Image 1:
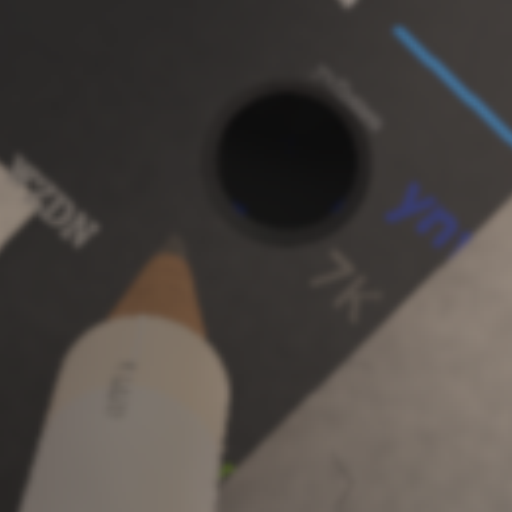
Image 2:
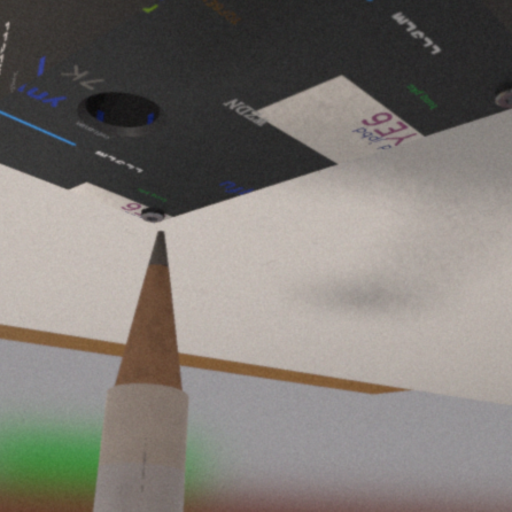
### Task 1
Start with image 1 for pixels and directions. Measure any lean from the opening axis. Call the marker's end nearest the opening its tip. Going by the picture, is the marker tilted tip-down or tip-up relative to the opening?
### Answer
tip-up
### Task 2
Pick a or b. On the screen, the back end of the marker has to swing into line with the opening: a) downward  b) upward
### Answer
b
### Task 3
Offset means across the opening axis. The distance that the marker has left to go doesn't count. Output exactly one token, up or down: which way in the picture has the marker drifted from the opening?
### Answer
down
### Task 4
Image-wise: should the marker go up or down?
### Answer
Up
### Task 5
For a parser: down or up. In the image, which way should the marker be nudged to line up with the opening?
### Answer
up
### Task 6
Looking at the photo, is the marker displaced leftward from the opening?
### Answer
Yes
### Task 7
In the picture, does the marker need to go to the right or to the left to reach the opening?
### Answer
It needs to go to the right.
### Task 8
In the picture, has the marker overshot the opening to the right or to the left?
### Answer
It has overshot to the left.
